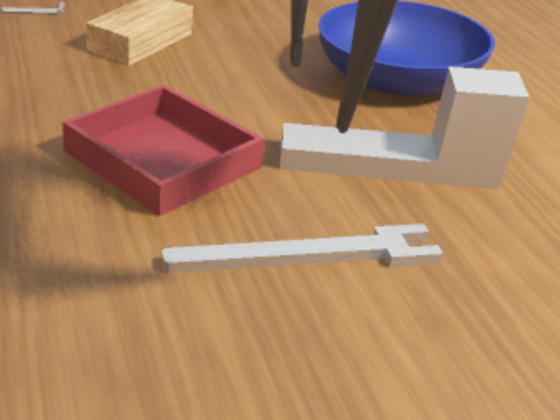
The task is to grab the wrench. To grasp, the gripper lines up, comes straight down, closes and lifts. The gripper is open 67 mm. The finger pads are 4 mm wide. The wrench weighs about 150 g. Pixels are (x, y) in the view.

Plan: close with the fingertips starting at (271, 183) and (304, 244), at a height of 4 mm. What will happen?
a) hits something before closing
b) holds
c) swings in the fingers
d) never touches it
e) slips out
a
